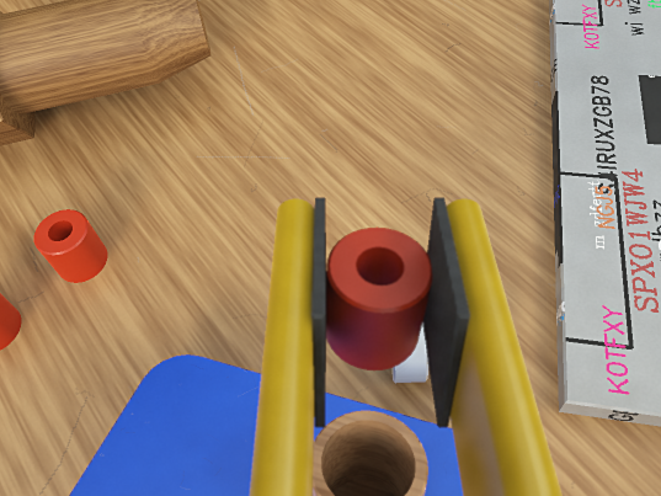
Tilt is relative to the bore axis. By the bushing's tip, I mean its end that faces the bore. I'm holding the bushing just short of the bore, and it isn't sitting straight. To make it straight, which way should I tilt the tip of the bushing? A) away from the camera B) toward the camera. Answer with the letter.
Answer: B
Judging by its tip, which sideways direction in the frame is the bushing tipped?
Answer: Left
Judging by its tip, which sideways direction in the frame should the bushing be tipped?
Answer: Right
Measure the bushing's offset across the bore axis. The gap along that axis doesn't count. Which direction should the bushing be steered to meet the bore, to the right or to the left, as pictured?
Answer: It should be steered to the right.
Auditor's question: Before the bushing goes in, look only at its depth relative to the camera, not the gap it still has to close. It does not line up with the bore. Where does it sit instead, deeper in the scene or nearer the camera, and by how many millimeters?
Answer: Deeper in the scene, 9.0 mm
